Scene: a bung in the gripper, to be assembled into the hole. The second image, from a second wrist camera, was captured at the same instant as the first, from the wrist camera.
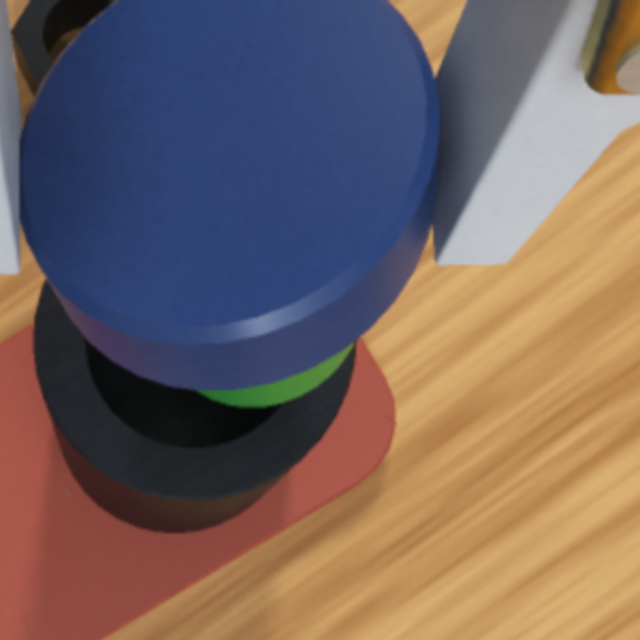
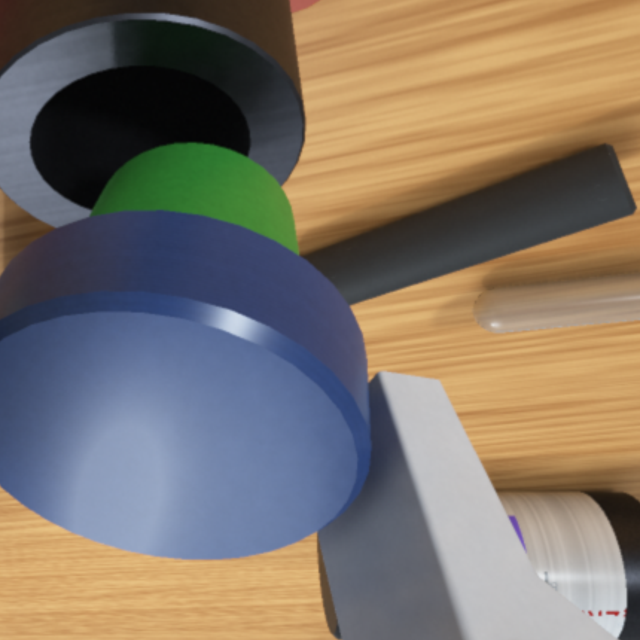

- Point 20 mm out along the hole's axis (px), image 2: [137, 299]
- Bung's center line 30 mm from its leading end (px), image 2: [150, 448]
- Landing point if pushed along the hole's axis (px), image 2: [191, 160]
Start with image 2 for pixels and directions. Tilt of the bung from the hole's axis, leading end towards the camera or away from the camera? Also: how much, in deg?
Away, 15°
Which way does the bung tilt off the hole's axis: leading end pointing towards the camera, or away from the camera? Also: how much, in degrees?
Away, 15°
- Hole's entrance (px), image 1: [194, 338]
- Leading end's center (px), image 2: [194, 227]
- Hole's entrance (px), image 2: [139, 150]
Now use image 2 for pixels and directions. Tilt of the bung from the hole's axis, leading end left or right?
Right
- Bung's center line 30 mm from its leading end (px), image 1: [215, 142]
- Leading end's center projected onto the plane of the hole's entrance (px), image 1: [249, 334]
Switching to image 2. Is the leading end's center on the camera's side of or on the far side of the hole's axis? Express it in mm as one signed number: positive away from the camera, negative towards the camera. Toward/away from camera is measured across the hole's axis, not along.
1.9
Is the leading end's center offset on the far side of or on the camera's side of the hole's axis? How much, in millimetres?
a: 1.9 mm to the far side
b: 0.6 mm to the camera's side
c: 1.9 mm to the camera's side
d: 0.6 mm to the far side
a
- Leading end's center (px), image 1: [259, 311]
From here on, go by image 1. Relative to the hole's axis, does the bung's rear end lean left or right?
Left
